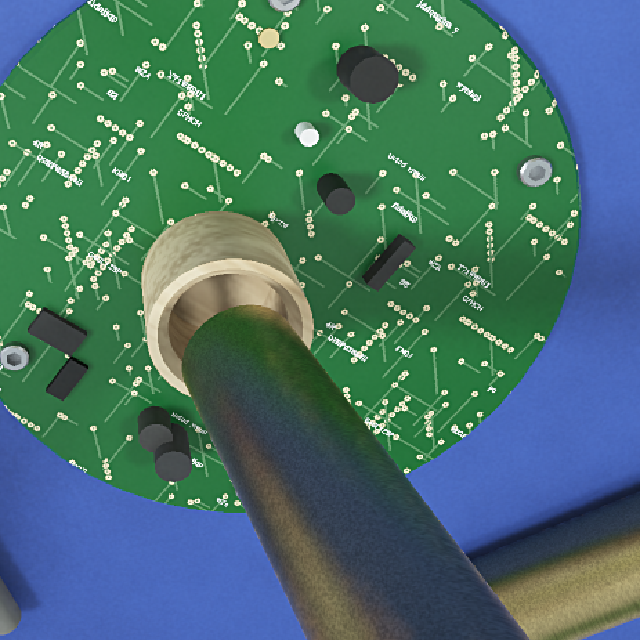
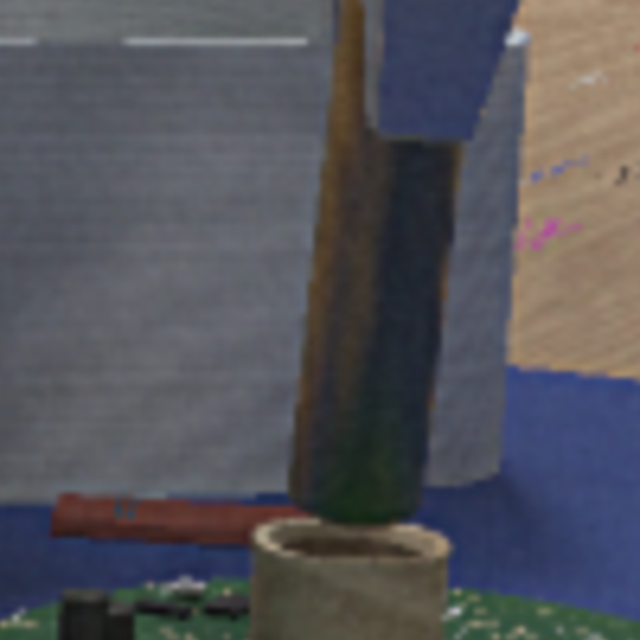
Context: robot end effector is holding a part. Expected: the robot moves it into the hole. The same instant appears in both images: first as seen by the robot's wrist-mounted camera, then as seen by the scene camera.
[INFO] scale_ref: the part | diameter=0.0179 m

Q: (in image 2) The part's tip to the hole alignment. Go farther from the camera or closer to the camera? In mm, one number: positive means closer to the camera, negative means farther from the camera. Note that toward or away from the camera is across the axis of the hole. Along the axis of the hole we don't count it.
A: -0.4
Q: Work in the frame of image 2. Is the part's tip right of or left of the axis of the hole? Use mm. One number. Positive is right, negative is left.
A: -0.1
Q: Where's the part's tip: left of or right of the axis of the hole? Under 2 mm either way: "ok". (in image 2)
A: ok
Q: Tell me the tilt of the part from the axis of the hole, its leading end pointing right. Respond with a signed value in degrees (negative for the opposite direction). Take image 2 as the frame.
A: -3
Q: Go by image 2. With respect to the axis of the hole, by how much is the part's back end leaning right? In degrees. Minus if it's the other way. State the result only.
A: 3
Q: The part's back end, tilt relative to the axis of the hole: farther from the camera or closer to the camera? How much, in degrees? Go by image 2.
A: 11° closer
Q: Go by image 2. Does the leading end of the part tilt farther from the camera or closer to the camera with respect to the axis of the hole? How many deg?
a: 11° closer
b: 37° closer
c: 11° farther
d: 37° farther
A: c
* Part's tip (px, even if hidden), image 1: (237, 354)
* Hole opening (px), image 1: (230, 333)
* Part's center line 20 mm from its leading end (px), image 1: (294, 447)
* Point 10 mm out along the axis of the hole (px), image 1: (240, 373)
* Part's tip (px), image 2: (353, 502)
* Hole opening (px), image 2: (351, 540)
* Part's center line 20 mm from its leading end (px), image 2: (369, 362)
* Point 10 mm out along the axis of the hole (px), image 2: (356, 466)
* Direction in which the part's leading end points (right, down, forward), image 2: [-0.12, 0.94, 0.32]
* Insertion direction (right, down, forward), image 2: [-0.07, 0.99, 0.13]
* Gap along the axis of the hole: 5.2 mm
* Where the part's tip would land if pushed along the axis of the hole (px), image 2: (351, 541)
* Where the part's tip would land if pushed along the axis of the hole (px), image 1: (232, 334)
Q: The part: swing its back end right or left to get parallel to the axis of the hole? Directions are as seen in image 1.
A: Left
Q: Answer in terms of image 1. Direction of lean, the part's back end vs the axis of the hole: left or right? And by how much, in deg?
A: 11° right
